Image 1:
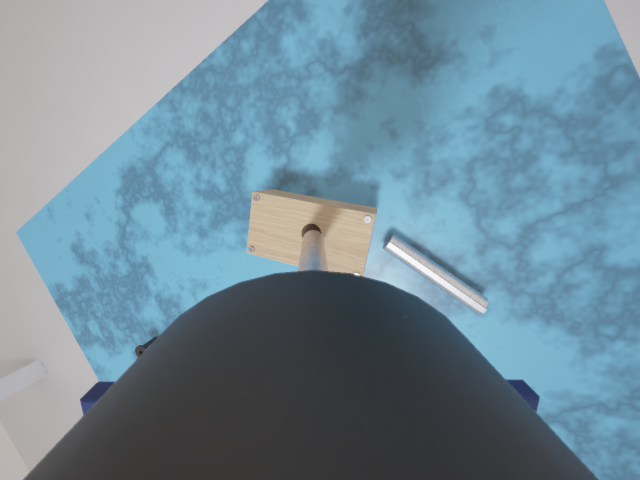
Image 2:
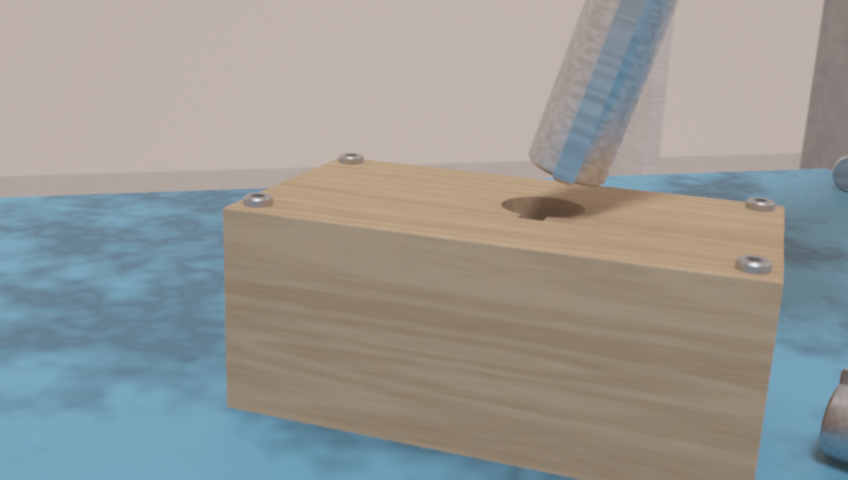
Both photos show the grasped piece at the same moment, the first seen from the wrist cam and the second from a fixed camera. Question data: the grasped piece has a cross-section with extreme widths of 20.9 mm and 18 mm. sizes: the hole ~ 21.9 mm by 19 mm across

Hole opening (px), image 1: (311, 233)
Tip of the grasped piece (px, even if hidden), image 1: (313, 240)
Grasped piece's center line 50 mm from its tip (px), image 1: (313, 260)
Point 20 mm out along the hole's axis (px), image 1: (304, 238)
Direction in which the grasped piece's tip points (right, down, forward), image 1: [-0.01, -0.21, 0.98]
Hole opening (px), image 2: (543, 206)
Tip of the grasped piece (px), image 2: (565, 171)
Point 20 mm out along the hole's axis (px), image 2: (549, 119)
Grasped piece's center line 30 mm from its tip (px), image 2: (616, 40)
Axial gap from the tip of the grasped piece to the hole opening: 9.3 mm
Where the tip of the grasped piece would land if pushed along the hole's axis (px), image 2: (561, 211)
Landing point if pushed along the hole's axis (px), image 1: (316, 237)
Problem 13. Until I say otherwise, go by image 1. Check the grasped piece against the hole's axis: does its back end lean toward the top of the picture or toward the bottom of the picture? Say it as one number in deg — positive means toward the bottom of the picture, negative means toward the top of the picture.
2
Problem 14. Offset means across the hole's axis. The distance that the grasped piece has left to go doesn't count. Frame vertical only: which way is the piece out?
Toward the bottom
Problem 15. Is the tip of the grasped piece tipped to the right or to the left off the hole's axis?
Left
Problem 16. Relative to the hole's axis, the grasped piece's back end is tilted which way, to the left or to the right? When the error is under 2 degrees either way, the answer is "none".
Right
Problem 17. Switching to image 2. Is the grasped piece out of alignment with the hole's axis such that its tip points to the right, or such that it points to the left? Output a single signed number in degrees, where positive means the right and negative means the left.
-16
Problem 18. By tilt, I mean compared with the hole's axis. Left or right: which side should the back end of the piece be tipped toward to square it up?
Left
